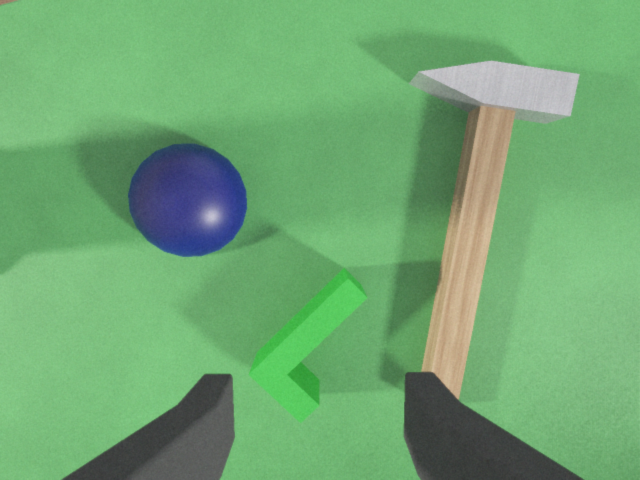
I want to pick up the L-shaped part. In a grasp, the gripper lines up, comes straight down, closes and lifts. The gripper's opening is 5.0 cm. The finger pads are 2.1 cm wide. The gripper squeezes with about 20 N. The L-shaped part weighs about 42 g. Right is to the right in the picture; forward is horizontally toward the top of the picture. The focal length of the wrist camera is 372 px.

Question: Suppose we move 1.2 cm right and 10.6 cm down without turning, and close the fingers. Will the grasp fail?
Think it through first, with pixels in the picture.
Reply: Open fingertips: (296, 303) and (383, 302)
Their height above the table: 1.8 cm
Way in: clear.
The fingers overlap it by 1.2 cm from their tips.
Width at the pads: 3.7 cm
Once gripped, the pads press on it head-on.
Weight: about 42 g
Center of mass: (304, 341), 3.0 cm horizontally from the middle of where it's gripped
The pads can hold that.
Answer: No.

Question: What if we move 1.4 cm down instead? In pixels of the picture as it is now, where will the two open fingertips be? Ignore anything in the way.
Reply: (243, 383) and (394, 381)

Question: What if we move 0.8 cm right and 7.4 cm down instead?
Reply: (282, 322) and (384, 321)

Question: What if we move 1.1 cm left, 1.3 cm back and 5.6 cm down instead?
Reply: (238, 365) and (350, 364)

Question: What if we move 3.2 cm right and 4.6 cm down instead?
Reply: (336, 344) and (455, 343)
